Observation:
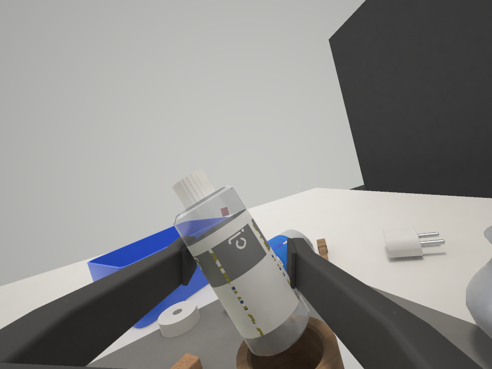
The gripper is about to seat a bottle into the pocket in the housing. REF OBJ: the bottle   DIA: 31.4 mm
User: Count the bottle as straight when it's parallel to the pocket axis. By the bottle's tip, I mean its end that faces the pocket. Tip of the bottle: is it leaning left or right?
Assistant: Right.

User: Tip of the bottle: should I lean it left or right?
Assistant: Left.

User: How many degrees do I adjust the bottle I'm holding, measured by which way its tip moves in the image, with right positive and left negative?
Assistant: -16.1°

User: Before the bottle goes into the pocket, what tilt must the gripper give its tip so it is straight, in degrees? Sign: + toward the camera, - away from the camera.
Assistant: -5.2°

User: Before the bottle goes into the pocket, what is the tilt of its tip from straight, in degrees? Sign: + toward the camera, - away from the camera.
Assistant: +5.2°

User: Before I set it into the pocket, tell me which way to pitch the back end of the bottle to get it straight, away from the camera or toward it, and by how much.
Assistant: Toward the camera by 5.2°

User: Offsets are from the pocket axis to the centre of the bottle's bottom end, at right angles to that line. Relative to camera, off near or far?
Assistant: Far
